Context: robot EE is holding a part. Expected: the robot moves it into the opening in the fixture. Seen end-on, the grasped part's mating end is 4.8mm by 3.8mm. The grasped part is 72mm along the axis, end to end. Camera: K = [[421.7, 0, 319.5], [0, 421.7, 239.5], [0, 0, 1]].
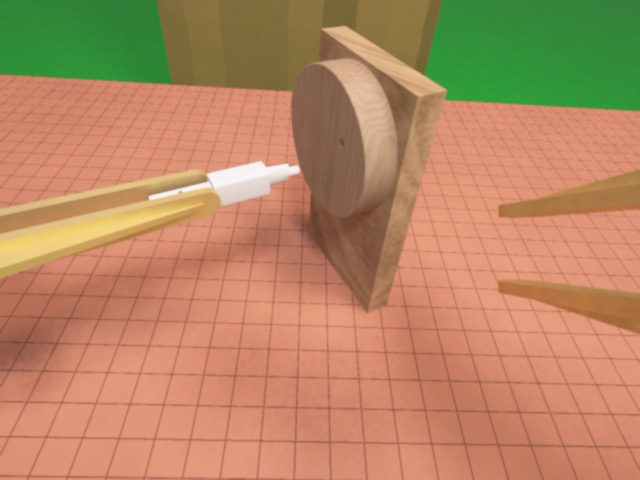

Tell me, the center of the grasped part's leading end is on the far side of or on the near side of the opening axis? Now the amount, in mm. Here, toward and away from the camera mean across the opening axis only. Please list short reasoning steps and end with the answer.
Tip at (297, 170), opening at (341, 143)
Gap along the axis ≈ 26.7 mm
Pushed straight in, it lands at (342, 158)
Its miss has a component of 2.0 px to the far side
Scale that way ≈ 0.9 px/mm
Offset = 2.0 / 0.9 = 2.2 mm
So: Far side, 2.2 mm
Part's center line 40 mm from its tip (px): (221, 188)
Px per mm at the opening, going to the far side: 0.9
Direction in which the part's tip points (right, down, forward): [0.88, -0.29, 0.38]
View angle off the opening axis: 62°
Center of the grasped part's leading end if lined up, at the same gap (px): (295, 154)
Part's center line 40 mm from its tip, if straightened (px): (221, 188)
